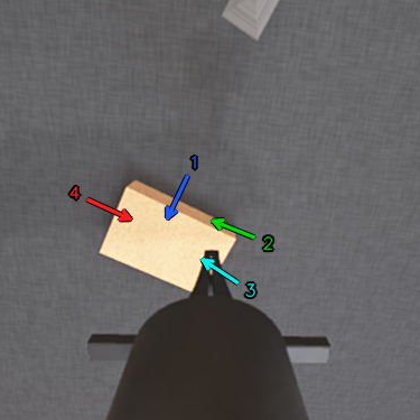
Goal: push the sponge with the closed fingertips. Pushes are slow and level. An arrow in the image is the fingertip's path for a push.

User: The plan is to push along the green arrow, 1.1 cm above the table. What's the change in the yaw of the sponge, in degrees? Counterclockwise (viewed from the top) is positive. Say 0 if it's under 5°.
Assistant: 13

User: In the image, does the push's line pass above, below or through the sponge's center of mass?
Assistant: Above it

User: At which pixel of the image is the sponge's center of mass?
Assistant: (169, 239)

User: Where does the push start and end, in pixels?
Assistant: From (253, 237) to (213, 220)
